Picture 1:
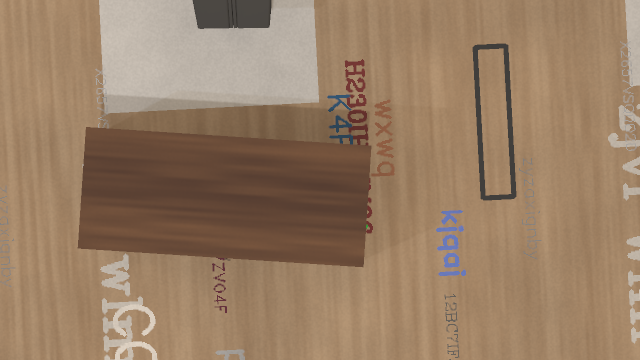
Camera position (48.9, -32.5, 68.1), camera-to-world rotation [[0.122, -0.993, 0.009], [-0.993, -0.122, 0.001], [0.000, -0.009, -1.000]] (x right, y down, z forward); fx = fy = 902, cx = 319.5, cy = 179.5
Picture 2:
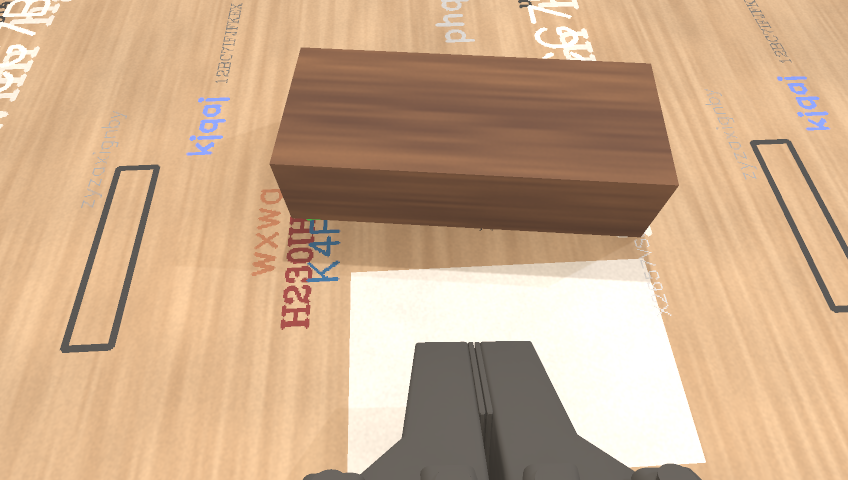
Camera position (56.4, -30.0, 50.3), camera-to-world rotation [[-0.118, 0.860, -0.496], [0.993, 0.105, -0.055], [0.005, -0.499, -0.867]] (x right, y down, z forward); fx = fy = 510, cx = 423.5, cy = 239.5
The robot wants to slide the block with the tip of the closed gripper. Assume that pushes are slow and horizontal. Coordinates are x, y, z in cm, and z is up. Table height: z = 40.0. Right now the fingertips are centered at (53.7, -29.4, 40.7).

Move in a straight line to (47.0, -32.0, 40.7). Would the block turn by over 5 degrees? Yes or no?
Yes
